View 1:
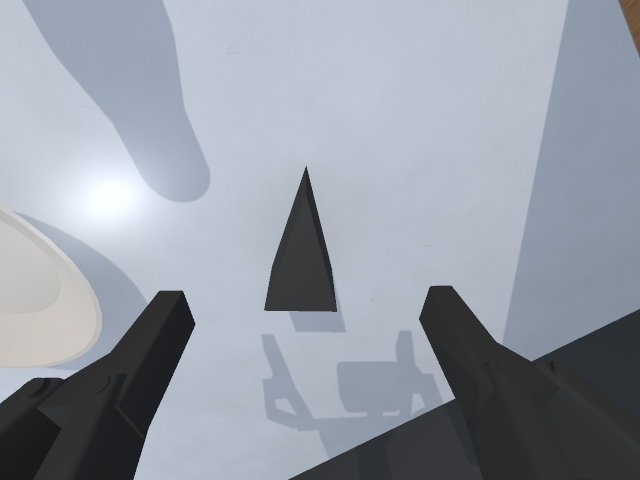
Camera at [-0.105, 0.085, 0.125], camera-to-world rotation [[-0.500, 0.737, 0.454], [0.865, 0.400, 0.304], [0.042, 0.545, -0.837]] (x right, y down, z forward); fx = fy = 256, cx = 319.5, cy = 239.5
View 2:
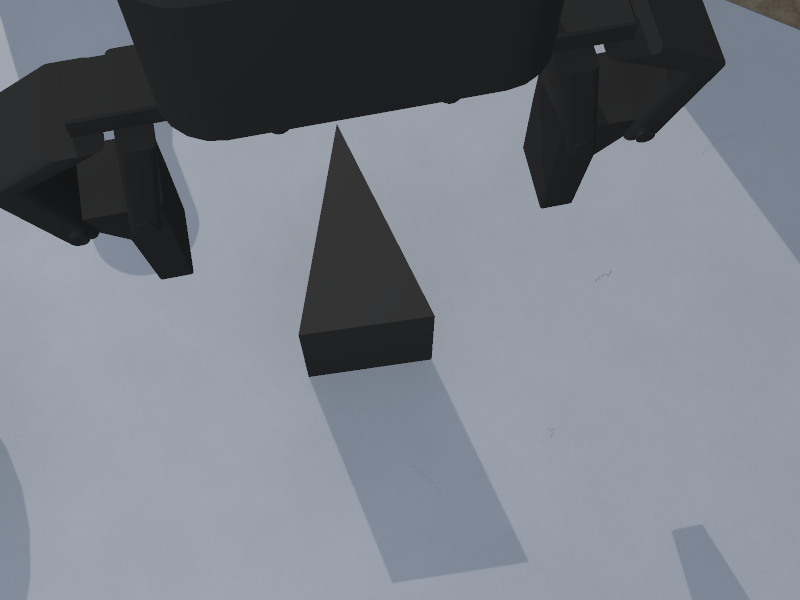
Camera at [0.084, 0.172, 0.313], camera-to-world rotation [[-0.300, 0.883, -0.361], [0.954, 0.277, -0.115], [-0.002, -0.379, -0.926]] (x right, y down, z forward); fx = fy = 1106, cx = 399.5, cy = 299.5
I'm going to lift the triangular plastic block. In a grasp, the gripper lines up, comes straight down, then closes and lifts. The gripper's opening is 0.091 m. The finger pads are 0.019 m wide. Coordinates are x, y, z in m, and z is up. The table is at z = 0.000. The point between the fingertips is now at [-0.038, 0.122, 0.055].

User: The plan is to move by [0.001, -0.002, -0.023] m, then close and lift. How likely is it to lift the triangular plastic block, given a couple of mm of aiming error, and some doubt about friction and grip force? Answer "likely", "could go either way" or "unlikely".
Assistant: likely

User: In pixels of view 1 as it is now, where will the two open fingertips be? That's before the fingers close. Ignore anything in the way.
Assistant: [204, 268] and [400, 266]

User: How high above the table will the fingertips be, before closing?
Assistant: 0.032 m

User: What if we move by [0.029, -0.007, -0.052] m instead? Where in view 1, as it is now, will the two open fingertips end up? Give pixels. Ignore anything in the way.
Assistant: [197, 267] and [349, 265]

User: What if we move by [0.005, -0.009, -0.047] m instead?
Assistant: [204, 241] and [373, 239]
